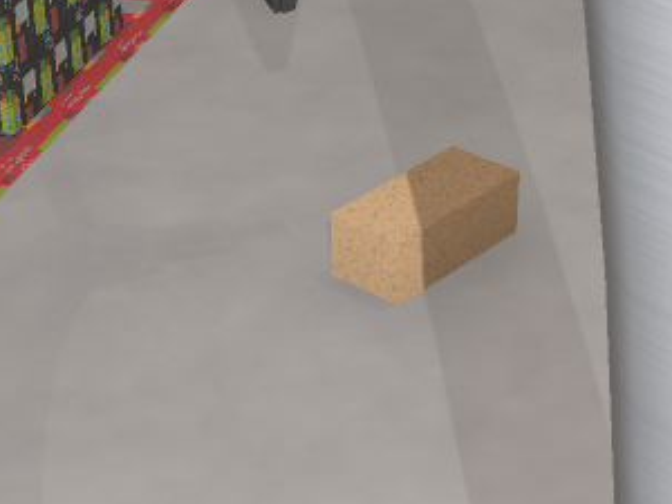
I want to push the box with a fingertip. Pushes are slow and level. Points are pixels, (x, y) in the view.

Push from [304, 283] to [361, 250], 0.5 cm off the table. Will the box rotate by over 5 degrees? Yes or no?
Yes
